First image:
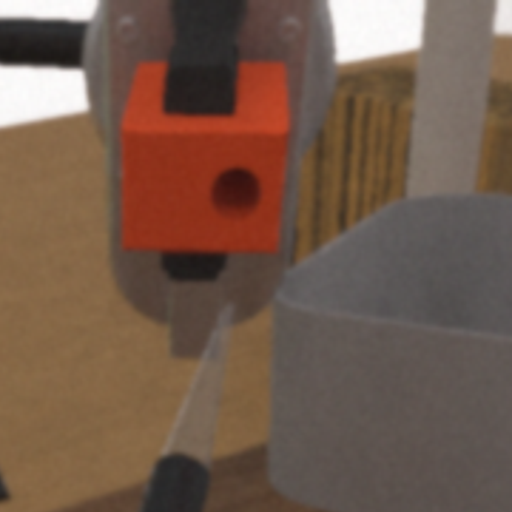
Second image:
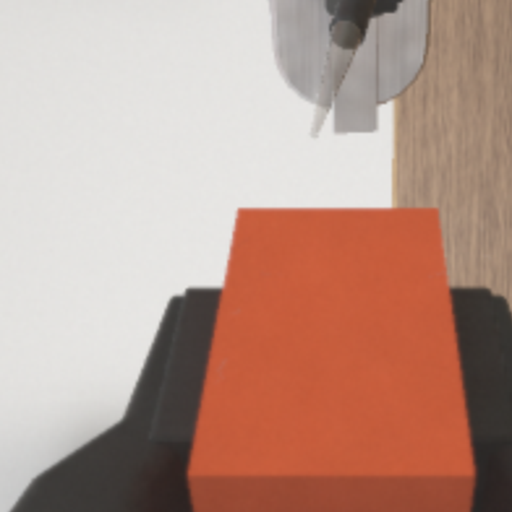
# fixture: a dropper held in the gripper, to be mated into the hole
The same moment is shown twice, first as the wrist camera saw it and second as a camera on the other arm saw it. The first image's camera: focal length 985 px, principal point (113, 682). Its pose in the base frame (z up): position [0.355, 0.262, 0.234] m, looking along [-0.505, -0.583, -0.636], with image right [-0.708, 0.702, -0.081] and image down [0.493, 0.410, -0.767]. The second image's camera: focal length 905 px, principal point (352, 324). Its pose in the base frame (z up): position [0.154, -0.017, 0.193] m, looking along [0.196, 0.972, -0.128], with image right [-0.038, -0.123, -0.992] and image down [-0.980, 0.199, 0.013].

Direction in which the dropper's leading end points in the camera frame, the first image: [0.24, -0.81, 0.54]
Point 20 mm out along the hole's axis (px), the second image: (341, 268)
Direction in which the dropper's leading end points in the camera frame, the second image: [-0.16, 0.73, -0.66]
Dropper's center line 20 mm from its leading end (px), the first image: (207, 384)
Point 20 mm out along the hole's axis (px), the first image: (234, 231)
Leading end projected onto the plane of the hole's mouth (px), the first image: (235, 163)
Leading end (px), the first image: (230, 306)
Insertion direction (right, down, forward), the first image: [0.10, -0.72, 0.69]
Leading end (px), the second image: (313, 135)
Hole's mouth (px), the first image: (235, 194)
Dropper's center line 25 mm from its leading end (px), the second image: (335, 69)
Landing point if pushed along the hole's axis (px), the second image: (298, 344)

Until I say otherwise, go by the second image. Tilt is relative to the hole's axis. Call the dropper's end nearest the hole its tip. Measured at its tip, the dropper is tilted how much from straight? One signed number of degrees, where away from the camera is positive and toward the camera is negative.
+9.0°
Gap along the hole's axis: 65.8 mm

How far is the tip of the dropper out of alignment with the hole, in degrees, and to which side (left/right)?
8.9 degrees, left

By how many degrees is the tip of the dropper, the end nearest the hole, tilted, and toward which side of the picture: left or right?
8.9° to the left
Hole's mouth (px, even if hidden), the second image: (340, 346)
